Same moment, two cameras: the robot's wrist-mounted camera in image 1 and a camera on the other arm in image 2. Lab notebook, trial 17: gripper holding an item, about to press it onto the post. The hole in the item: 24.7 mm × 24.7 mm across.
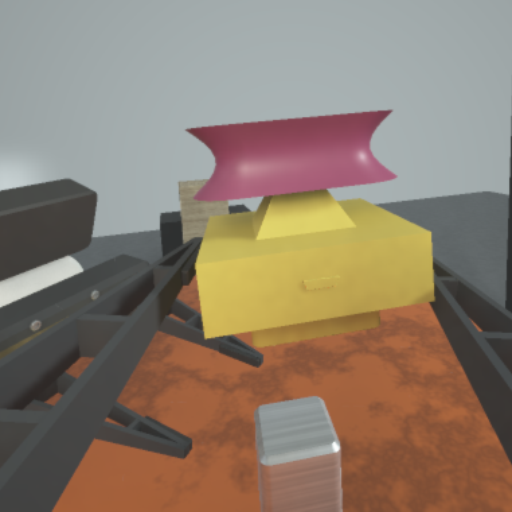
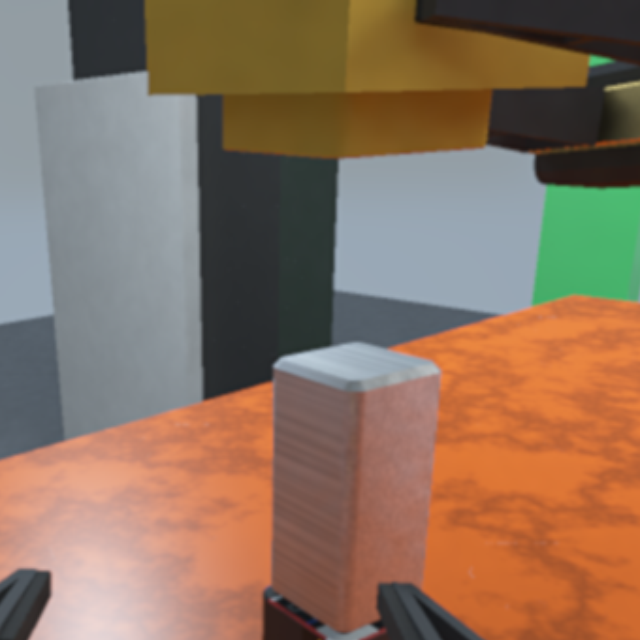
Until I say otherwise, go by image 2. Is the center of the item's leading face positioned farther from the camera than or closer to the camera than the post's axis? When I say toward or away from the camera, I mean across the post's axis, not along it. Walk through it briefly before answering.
Image 2: lower end at (349, 148), post at (356, 360)
Image 1: lower end at (307, 309), post at (294, 423)
Let g be the gap along the axis, d the offset away from image 2's camera, and s the offset to the right in image 2
s ≈ -3.0 mm
In image 2 it looks 38.3 mm out along the axis: 0.97 g + 0.25 d = 38.3
In image 1 it looks 5.7 mm across the axis (right is positive): 0.81 d - 0.58 s = 5.7
Solving: g = 38.2 mm, d = 4.9 mm
Answer: Farther
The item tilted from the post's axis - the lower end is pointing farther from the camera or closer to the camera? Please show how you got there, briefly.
If it were straight, the item would be seen about 89° from end-on
It's seen about 86° from end-on
Its top leans 89 - 86 = 3° closer to the camera, so its lower end points farther from the camera
Answer: Farther
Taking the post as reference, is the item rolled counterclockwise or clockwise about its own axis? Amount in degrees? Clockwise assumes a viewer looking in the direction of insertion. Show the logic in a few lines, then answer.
Across its lower end, its midline runs from (272, 153) to (418, 144)
Matched to the post, that would run from (275, 154) to (415, 144)
So it's rolled about 2° clockwise
Answer: Clockwise, 2 degrees
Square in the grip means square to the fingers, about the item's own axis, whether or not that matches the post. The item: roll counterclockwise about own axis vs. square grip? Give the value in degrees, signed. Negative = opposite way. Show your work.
Across its lower end, its midline runs from (272, 153) to (418, 144)
Square in the fingers, that would run from (263, 152) to (429, 145)
So it's rolled about 11° counterclockwise
Answer: 11
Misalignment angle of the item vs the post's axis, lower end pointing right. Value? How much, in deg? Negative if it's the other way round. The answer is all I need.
-1
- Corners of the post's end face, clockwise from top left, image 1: (257, 405), (318, 395), (335, 442), (265, 456)
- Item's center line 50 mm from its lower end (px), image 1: (291, 144)
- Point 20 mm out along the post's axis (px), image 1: (291, 365)
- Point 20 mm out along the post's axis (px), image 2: (361, 254)
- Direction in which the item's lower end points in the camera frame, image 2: [0.02, 0.91, 0.40]
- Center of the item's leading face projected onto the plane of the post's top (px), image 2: (340, 353)
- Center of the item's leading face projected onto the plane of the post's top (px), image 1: (312, 422)
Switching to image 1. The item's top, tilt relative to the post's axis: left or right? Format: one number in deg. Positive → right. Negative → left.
-3
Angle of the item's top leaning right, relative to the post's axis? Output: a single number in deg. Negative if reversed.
-3
